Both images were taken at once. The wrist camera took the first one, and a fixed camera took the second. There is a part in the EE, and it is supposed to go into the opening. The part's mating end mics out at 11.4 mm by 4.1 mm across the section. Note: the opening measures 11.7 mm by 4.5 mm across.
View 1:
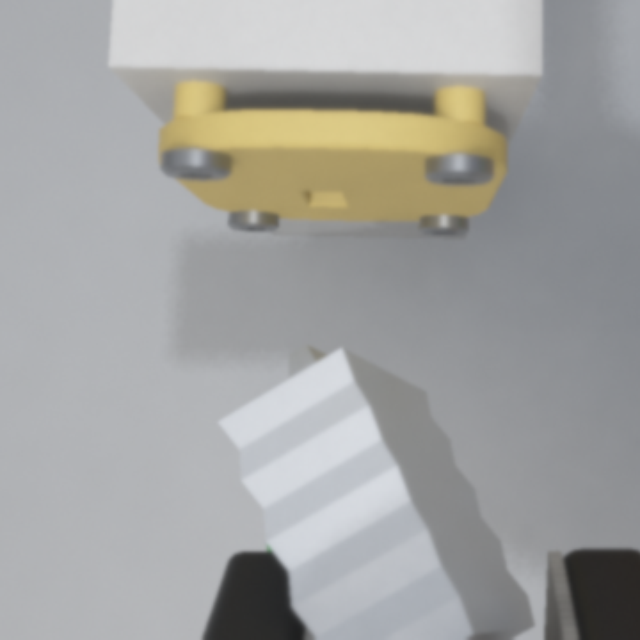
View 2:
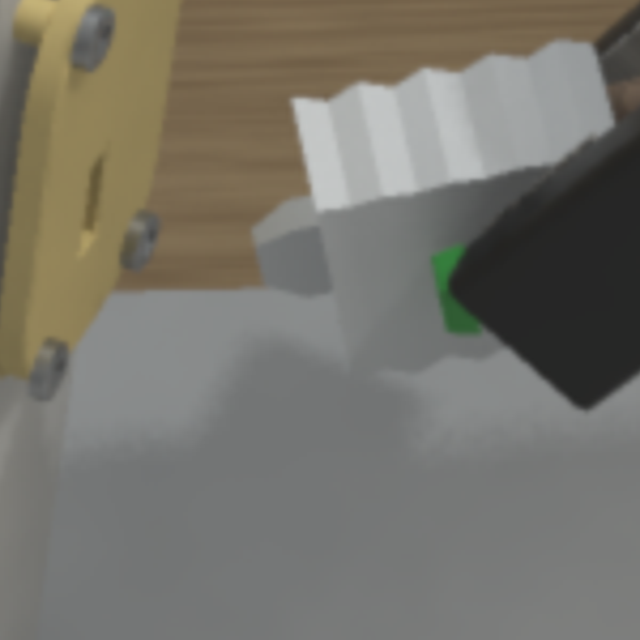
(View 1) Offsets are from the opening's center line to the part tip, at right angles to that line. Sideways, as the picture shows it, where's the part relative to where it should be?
Too far left

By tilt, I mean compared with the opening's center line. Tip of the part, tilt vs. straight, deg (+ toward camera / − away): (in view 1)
-21°

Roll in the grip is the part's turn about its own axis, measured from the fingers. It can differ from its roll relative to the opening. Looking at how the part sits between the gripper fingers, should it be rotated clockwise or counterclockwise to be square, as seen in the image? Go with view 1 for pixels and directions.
Clockwise

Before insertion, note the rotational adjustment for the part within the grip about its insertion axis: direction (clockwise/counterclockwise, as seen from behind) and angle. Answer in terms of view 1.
Clockwise, 20°

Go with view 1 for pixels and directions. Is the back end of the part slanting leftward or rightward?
It slants rightward.

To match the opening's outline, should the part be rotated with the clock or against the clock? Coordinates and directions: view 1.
with
